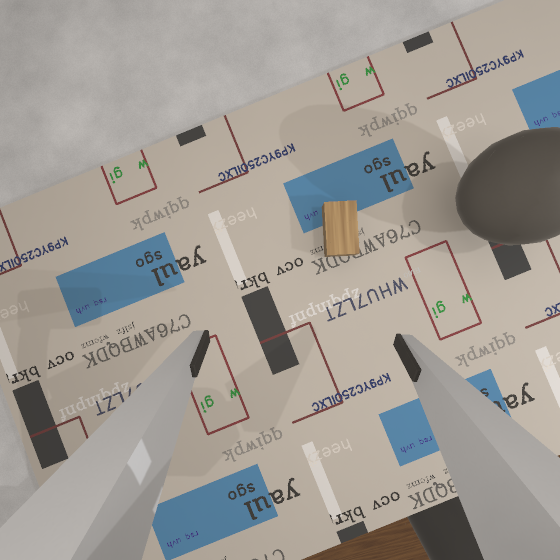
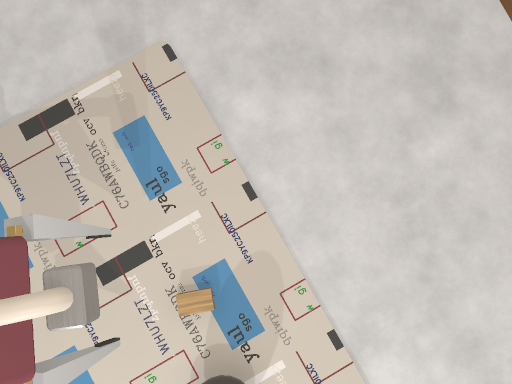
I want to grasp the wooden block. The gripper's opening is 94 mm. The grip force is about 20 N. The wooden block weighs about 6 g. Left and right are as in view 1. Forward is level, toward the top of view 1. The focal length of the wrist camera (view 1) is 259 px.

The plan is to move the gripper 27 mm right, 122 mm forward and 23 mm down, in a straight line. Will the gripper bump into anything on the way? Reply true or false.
false
